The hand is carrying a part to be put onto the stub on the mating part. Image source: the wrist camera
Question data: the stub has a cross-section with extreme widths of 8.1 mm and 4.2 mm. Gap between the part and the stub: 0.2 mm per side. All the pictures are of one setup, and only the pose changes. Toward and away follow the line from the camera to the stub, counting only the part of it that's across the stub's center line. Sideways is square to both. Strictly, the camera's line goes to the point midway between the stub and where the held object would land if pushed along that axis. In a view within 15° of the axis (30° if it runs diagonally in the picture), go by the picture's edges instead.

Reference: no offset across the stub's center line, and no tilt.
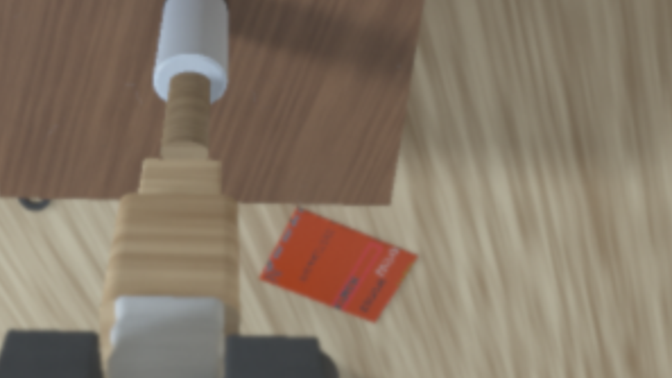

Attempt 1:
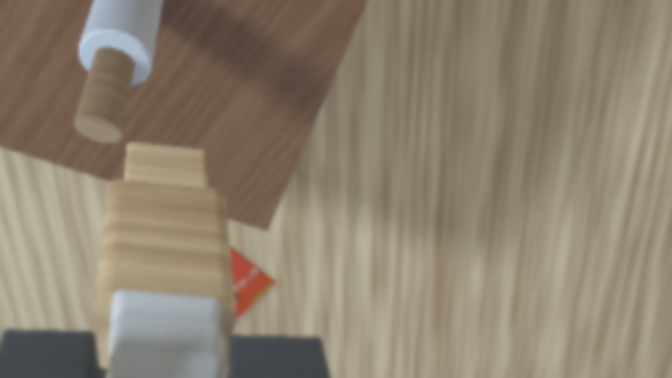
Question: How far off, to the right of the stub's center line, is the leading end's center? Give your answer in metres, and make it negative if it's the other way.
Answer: 0.012

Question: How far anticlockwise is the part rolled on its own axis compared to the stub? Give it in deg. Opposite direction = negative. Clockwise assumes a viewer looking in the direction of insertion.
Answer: 11
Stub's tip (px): (97, 129)

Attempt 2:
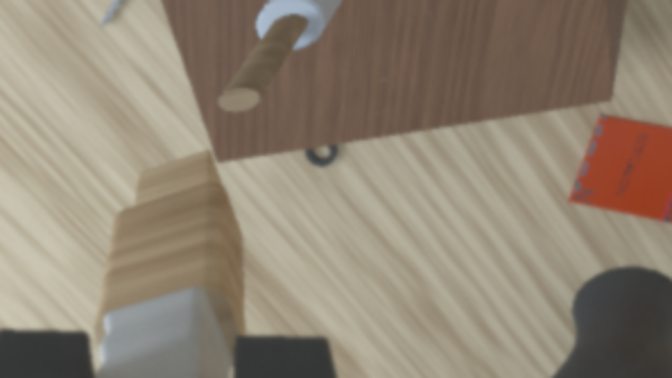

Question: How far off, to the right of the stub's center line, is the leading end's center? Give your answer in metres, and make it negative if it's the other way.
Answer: 0.000

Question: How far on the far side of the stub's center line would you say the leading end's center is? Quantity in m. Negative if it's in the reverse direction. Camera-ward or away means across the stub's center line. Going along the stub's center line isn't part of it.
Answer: 0.000

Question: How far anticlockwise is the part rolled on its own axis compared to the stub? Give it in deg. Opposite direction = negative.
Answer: 0
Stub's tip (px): (238, 100)

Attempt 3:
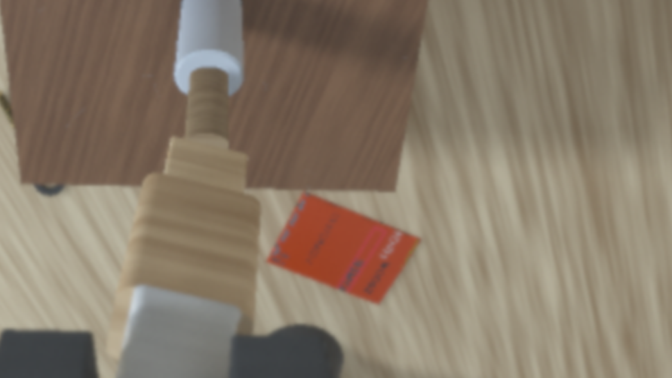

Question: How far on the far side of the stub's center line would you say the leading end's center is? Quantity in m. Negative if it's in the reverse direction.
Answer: -0.007

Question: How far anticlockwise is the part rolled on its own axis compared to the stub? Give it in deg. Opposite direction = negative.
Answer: -12
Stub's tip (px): (206, 144)

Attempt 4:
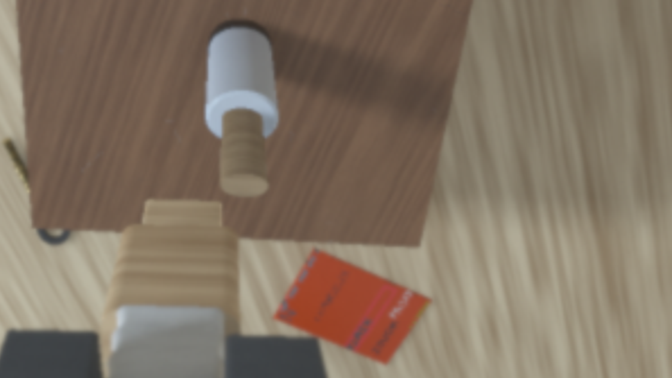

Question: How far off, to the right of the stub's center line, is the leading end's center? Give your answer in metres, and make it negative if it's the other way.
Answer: -0.010

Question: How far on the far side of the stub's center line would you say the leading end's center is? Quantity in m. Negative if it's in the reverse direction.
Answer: 0.003

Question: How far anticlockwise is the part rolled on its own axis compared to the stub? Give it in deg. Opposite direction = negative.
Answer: 2
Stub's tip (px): (244, 185)

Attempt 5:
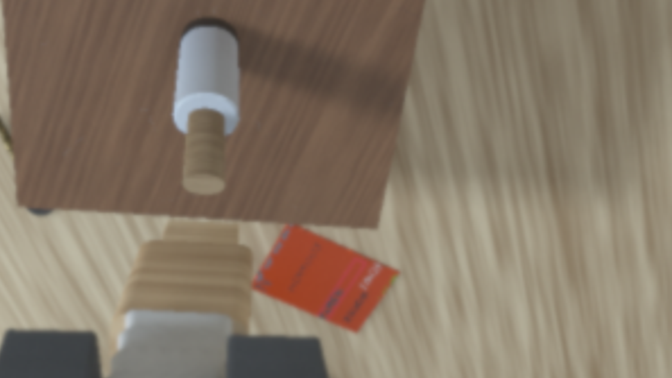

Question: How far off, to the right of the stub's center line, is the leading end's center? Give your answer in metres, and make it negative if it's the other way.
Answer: 0.000

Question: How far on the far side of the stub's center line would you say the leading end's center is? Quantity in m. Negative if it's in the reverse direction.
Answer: -0.003

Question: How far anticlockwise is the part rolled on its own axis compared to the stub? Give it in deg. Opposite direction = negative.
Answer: 2
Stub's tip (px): (203, 184)
